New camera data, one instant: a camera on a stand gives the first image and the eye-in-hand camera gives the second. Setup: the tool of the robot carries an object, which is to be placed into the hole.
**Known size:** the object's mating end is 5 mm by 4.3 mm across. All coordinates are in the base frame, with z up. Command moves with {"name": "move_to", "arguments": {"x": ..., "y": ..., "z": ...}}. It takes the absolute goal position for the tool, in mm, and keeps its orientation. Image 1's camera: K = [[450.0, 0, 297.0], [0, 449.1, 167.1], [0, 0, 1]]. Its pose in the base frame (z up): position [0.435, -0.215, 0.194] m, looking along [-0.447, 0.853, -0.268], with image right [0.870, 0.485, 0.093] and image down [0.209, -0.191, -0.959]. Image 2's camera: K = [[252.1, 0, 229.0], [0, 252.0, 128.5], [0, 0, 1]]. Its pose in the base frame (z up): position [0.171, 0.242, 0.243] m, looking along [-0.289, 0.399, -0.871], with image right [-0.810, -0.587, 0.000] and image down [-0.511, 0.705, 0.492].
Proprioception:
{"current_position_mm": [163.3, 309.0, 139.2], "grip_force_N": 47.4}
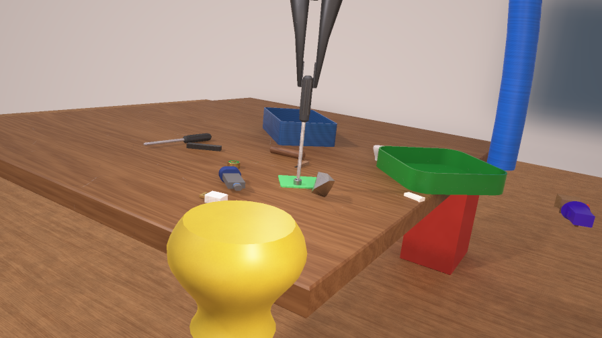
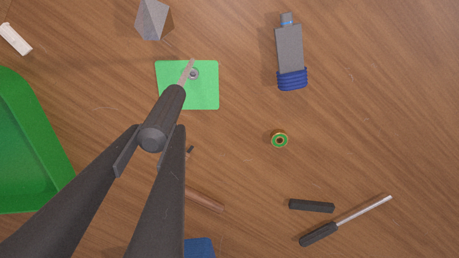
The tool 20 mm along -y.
{"name": "move_to", "arguments": {"x": 163.3, "y": 289.0, "z": 139.2}}

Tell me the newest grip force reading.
47.4 N
